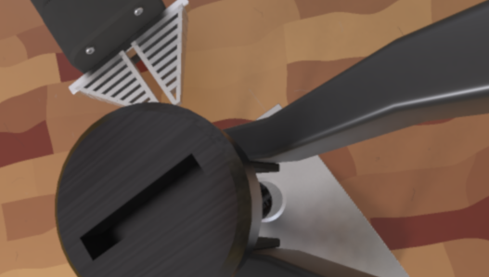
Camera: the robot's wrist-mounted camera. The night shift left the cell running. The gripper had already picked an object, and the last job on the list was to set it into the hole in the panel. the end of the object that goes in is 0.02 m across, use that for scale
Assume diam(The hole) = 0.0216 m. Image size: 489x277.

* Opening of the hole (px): (263, 199)
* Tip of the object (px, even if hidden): (251, 201)
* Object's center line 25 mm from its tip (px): (242, 202)
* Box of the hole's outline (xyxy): [244, 180, 282, 218]
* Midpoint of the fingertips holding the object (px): (198, 204)
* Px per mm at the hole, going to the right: 1.8
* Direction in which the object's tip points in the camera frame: [0.32, 0.00, 0.95]

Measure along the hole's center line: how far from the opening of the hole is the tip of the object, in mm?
Can't tell exactly from nearly end-on: probably 21 to 45 mm. A look from the side would settle it.
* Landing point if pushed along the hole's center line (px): (262, 208)

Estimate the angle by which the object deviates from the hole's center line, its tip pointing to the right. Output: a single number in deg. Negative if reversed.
1

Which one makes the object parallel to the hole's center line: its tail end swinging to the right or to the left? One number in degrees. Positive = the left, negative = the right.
-1

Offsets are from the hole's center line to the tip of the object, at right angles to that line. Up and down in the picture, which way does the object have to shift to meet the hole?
Up

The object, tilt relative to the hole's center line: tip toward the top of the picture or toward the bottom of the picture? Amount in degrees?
Up, 6°

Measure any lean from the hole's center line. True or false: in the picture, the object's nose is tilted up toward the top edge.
True
